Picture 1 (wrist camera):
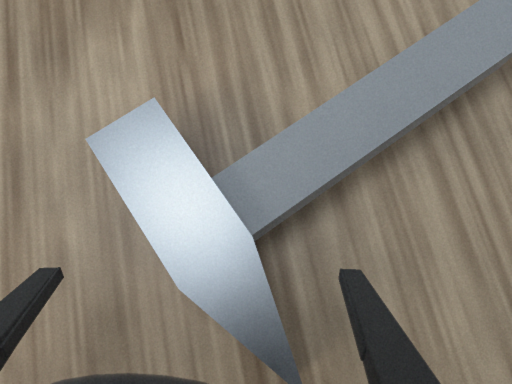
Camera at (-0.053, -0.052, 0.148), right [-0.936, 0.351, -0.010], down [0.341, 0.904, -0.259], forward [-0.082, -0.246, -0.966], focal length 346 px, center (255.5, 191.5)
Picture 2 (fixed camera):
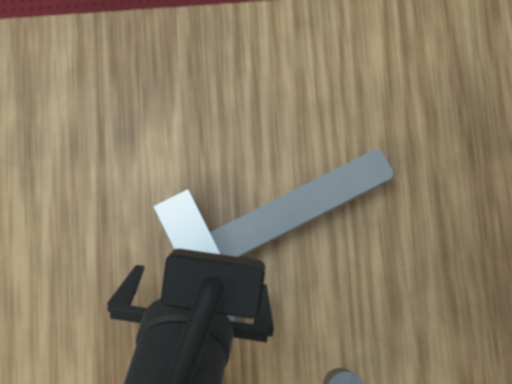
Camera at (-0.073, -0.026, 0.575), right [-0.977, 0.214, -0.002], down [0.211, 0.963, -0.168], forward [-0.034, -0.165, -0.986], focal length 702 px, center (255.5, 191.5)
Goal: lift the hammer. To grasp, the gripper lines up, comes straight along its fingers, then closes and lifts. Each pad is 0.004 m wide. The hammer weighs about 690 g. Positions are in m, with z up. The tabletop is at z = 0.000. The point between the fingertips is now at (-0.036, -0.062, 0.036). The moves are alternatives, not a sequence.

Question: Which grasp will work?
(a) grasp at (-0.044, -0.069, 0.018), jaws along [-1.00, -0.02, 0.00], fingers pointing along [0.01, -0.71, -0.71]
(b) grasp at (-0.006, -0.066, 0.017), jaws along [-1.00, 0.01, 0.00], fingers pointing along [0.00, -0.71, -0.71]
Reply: (a)
